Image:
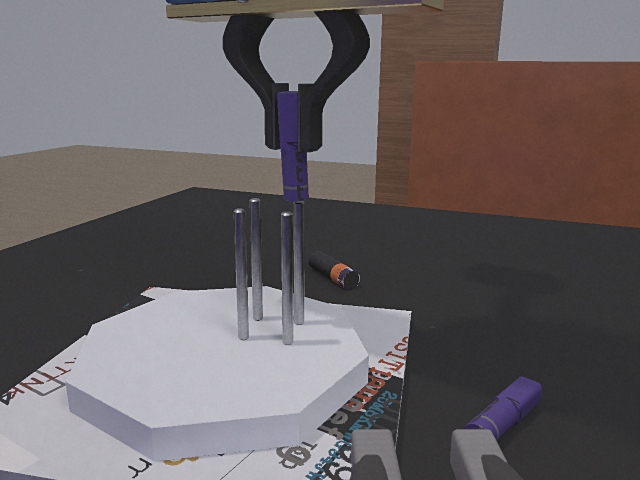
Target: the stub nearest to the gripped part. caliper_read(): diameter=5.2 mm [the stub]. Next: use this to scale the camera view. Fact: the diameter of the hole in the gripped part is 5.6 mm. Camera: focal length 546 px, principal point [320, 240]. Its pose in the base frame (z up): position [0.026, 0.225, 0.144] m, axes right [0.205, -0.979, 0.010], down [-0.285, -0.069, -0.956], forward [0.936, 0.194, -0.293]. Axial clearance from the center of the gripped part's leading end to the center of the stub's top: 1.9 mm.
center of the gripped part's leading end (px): [296, 198]
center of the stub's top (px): [299, 201]
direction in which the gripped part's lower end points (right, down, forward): [0.04, 0.94, 0.34]
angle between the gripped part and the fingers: 4°
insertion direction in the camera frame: [-0.01, 0.96, 0.29]
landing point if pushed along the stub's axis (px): [296, 202]
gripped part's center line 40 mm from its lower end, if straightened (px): [296, 111]
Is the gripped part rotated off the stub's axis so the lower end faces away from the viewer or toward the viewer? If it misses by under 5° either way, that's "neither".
neither
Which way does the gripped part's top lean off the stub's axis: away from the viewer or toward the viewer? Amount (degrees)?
toward, 3°
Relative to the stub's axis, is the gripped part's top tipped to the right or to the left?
left
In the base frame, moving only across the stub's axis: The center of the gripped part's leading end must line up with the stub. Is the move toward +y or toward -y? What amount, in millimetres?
-y, 0.8 mm
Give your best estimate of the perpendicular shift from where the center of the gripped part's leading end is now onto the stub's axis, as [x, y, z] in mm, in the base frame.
[2.0, -0.8, 0.0]
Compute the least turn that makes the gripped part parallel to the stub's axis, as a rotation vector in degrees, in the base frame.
[2, 4, 0]
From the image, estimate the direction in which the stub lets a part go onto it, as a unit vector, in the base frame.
[0.00, 0.00, -1.00]
